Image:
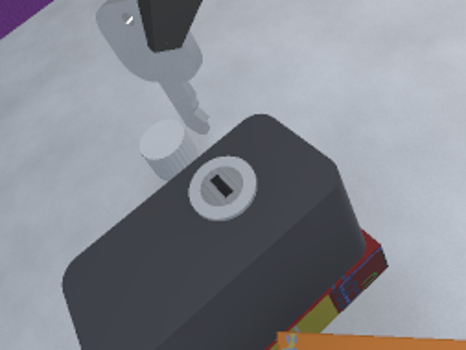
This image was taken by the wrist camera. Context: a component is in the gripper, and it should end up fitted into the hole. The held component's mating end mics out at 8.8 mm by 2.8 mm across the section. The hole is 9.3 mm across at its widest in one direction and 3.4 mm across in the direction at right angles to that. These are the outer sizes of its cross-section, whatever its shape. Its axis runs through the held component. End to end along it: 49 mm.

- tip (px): (204, 131)
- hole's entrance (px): (221, 185)
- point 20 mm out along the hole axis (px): (198, 148)
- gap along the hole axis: 24 mm
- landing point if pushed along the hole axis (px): (232, 177)
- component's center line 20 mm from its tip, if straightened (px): (177, 85)

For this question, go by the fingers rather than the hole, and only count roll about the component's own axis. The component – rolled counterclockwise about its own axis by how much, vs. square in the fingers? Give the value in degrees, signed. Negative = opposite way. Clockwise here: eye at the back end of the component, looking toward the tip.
+29

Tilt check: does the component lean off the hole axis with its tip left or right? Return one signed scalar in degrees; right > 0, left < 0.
+1

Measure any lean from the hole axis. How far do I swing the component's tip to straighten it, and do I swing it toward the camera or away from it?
8°, away from the camera

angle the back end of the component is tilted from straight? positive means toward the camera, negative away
-8°

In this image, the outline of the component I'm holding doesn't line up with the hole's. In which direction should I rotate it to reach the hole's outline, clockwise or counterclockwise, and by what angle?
Clockwise, 29°.

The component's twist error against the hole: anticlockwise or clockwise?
The twist error is anticlockwise.
